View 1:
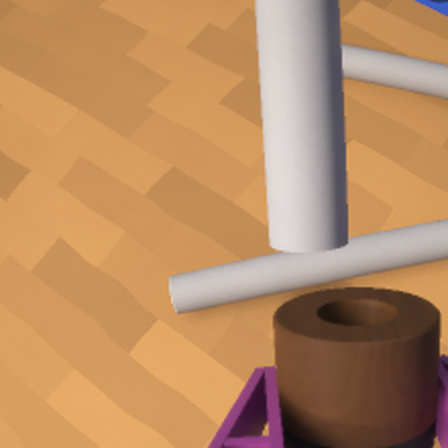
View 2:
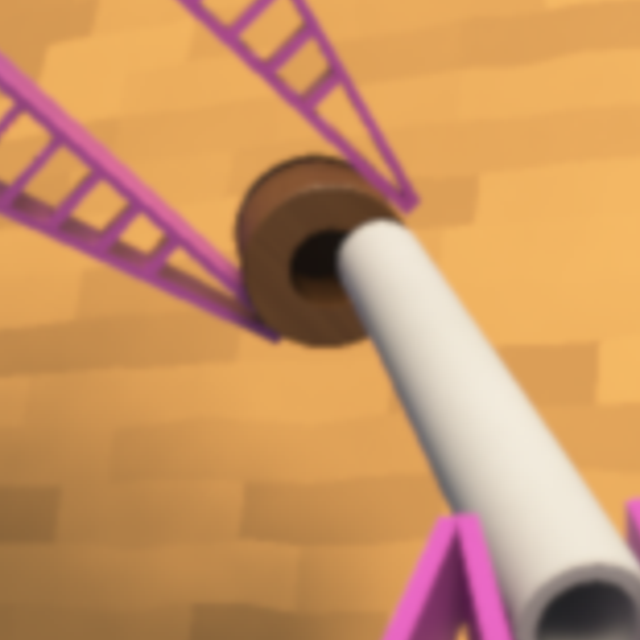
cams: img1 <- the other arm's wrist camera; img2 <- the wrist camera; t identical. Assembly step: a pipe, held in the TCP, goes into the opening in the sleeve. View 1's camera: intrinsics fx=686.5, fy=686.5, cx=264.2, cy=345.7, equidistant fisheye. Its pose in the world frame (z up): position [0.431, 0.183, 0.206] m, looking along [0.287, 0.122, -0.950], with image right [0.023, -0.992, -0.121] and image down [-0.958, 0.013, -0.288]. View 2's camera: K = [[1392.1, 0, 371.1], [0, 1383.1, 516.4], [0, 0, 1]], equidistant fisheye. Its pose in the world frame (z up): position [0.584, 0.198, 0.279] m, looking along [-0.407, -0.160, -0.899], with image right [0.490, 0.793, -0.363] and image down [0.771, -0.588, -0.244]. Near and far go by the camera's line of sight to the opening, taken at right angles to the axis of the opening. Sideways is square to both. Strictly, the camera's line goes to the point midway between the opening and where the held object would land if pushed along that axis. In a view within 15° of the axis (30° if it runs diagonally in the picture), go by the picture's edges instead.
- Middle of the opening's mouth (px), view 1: (357, 311)
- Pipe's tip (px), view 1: (309, 242)
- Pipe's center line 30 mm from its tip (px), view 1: (299, 44)
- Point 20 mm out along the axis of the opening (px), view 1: (354, 184)
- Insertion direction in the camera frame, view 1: [0.06, 0.93, 0.37]
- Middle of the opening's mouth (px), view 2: (330, 268)
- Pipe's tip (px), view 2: (381, 262)
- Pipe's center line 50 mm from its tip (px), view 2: (453, 388)
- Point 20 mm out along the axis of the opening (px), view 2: (348, 309)
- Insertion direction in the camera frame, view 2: [-0.15, -0.45, 0.88]
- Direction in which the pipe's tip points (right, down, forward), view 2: [-0.15, -0.45, 0.88]
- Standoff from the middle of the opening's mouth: 1.1 cm
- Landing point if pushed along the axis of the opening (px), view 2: (369, 242)
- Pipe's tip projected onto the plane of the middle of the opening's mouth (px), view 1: (311, 311)
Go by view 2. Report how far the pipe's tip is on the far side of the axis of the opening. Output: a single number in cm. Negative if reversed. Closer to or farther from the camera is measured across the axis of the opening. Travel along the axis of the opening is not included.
-0.1
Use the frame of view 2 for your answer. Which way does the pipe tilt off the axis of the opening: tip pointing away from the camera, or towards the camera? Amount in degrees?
0°
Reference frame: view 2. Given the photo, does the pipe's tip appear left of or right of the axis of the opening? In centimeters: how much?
Right, 0.7 cm
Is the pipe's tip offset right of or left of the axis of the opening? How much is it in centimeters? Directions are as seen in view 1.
Left, 0.7 cm
